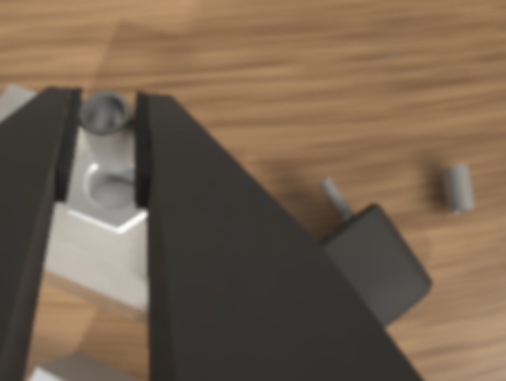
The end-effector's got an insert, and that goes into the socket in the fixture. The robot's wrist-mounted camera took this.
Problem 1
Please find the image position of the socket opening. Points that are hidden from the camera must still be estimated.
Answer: (113, 183)
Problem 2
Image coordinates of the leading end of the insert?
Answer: (114, 151)
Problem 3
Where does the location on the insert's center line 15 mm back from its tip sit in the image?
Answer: (105, 114)
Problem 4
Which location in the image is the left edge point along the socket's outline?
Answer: (86, 185)
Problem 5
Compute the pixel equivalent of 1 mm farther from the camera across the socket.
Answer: 3.8
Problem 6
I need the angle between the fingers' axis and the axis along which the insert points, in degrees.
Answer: 59.8°
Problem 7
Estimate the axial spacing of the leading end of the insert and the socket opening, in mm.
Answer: 10.7 mm
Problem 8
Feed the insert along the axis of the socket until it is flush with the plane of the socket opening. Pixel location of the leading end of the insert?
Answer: (116, 177)
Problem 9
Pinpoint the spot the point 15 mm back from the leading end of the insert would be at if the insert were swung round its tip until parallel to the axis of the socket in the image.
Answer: (111, 108)
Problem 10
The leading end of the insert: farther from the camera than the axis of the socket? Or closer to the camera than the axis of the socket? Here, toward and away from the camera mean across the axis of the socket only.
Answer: Farther
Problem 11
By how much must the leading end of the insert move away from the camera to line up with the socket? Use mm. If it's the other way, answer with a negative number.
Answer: -1.4
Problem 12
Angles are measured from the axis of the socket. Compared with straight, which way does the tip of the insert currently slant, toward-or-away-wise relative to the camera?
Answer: Away from the camera
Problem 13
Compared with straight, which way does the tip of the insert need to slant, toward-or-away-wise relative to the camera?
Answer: Toward the camera
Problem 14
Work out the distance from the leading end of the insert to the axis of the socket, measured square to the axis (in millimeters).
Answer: 1.6 mm
